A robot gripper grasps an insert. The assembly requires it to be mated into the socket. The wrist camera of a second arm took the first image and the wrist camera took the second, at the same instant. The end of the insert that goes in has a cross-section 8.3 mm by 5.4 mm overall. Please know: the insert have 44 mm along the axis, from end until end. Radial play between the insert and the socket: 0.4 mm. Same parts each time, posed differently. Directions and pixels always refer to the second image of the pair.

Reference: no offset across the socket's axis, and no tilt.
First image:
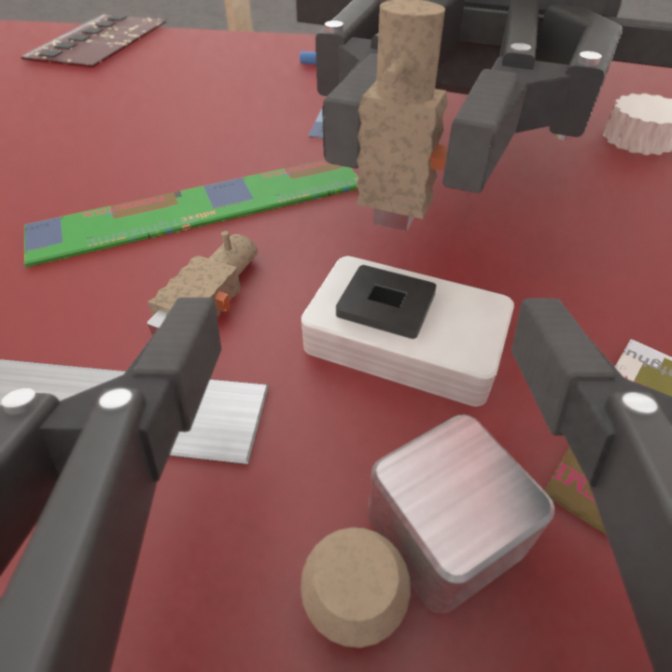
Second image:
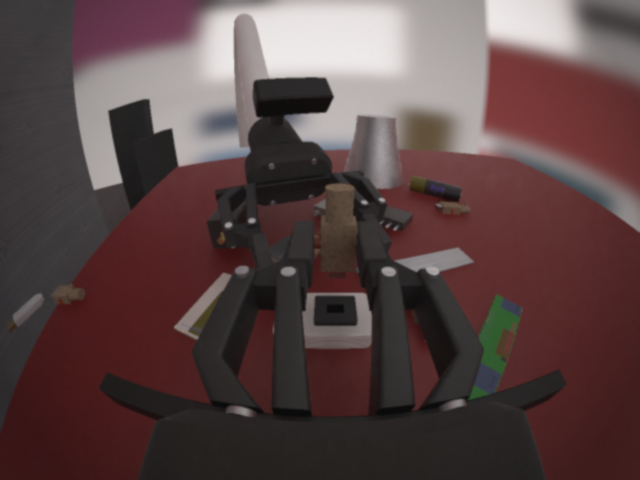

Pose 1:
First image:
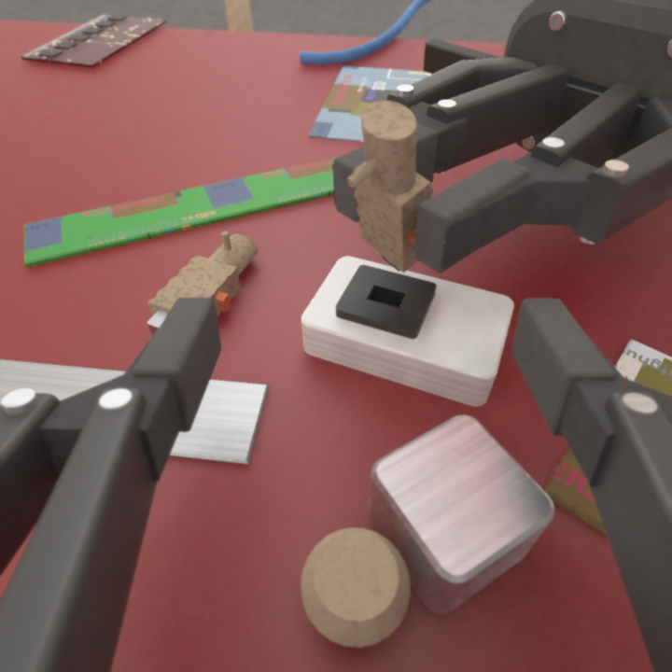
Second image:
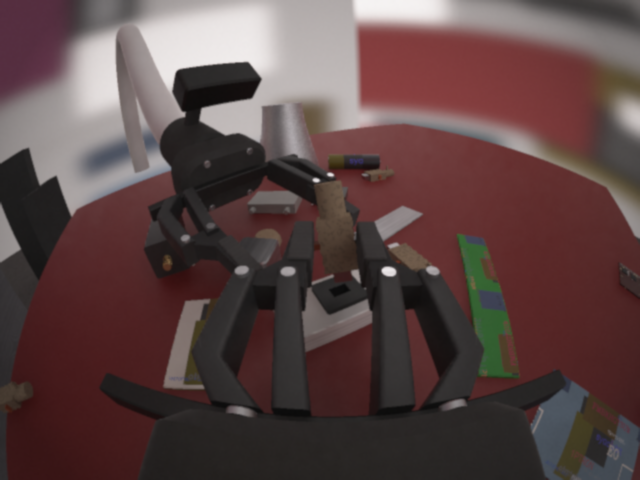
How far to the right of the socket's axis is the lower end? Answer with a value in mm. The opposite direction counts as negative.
+1.9

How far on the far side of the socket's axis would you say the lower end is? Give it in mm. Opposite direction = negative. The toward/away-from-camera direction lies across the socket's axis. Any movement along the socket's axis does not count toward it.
-3.6

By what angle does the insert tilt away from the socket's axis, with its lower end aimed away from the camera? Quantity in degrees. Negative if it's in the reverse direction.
-16
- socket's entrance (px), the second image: [339, 289]

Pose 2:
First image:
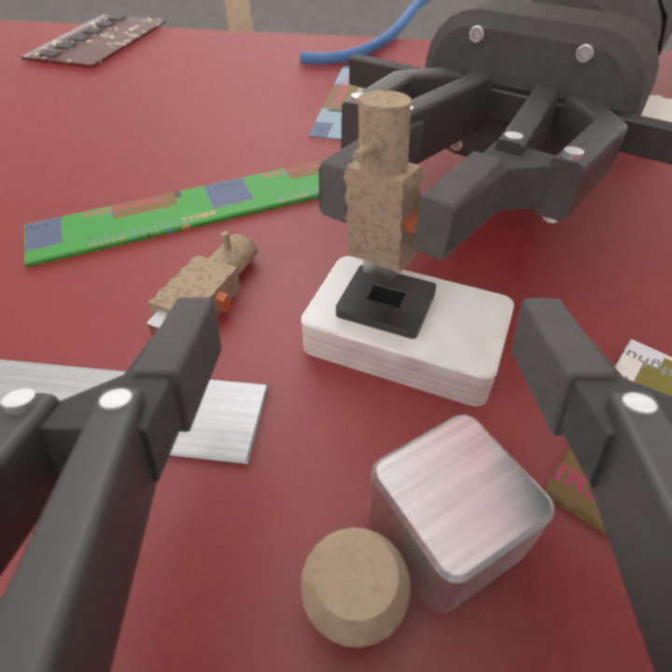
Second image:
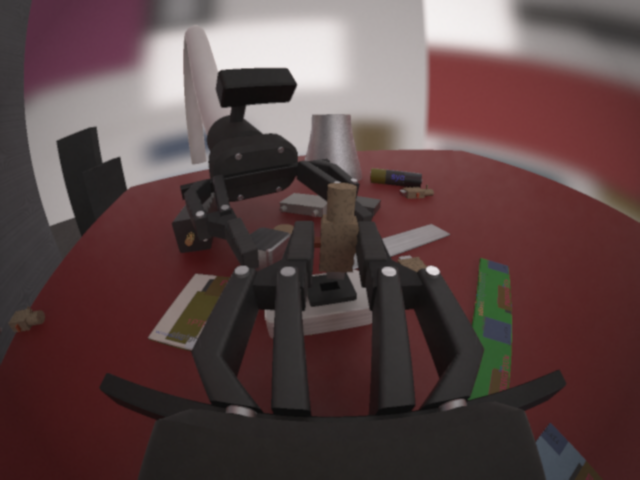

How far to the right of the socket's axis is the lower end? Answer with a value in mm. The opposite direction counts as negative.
+2.6

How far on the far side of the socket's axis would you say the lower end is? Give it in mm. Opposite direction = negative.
-0.7

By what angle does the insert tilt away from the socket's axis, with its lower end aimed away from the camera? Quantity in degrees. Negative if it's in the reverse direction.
+1
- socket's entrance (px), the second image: [329, 286]

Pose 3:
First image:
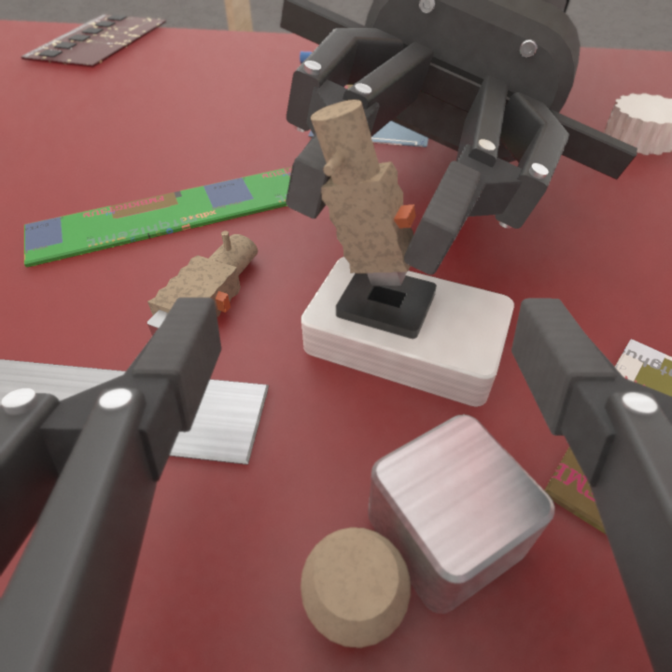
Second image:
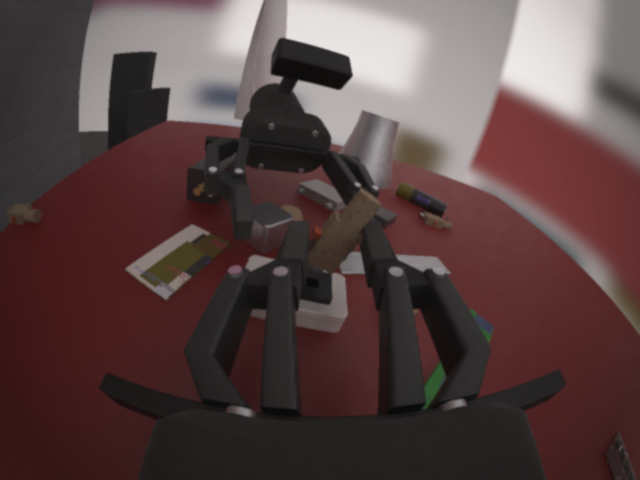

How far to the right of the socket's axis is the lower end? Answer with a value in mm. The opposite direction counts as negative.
-0.8

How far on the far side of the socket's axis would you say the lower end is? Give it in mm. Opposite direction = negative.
+1.1

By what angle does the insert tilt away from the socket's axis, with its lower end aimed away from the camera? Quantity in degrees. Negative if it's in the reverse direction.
-4
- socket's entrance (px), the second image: [309, 281]

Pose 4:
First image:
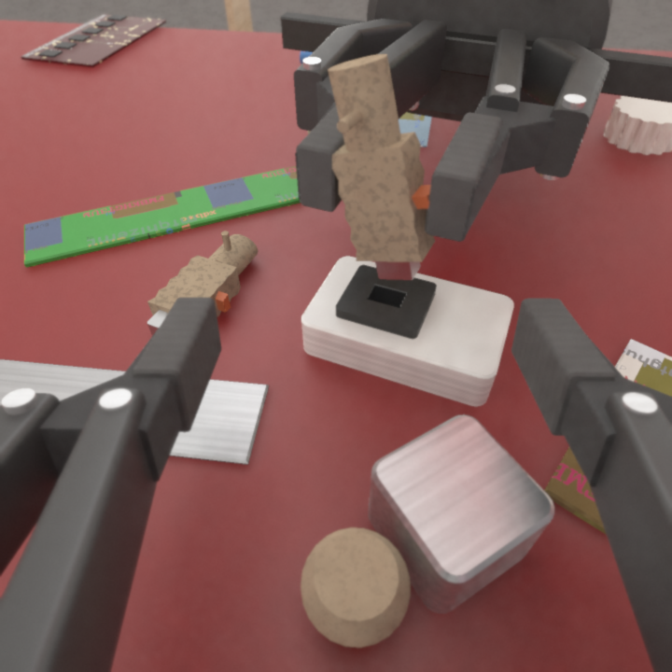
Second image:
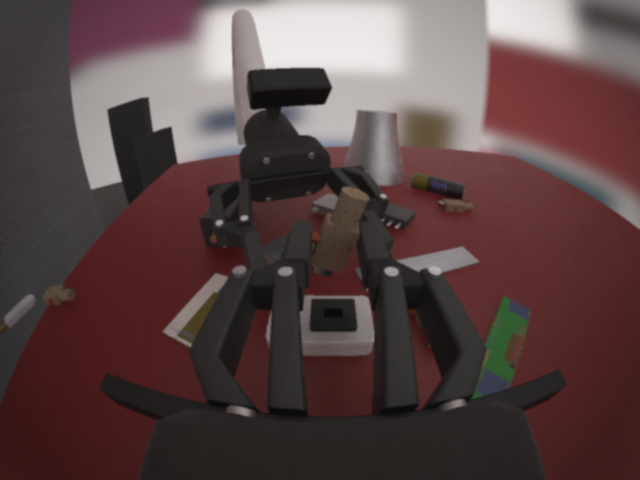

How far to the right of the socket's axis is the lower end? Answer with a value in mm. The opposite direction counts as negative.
-5.7

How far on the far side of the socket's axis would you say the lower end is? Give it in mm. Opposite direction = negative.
+10.8

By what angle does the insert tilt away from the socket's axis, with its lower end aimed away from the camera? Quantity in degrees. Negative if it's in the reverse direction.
+6
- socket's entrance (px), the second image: [333, 312]

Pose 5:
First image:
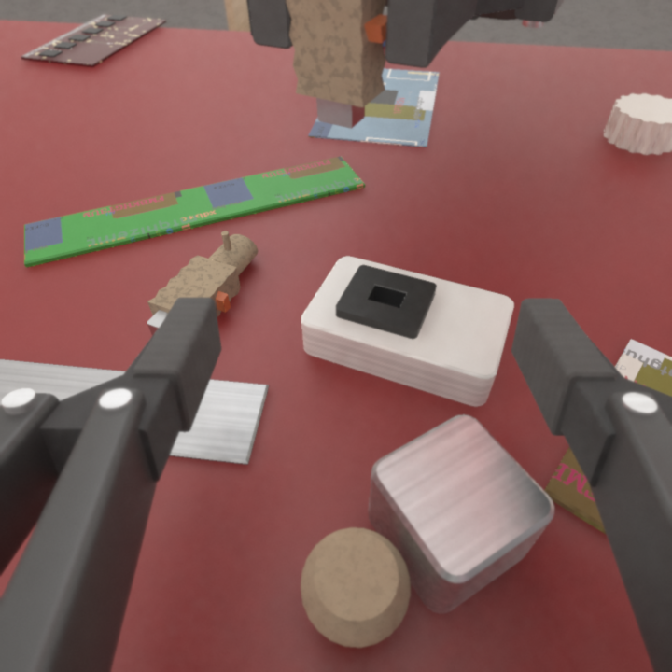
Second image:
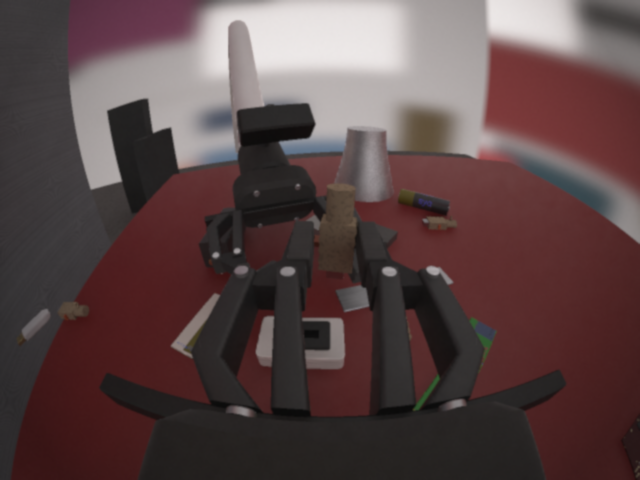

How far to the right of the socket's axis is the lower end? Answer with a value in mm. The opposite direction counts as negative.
+12.9

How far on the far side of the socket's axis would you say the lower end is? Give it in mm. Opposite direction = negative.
+0.7

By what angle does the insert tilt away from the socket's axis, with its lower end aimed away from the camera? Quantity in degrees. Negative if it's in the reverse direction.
-1
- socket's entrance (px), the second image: [311, 333]
